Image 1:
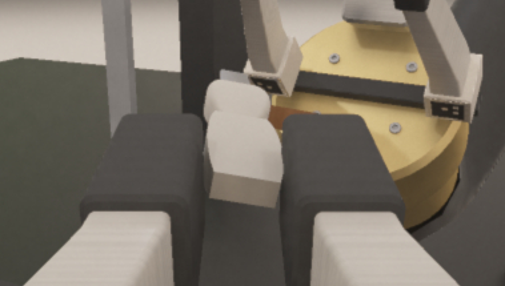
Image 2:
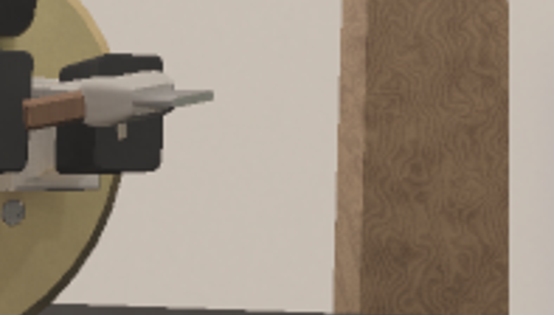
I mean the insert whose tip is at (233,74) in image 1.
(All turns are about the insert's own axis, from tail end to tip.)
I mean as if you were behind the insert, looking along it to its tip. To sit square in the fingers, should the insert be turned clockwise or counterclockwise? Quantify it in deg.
Counterclockwise, 11 degrees
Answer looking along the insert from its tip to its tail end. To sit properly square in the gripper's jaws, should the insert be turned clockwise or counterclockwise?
Clockwise
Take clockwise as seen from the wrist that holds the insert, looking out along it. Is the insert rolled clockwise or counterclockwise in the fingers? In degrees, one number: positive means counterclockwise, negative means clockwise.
-11
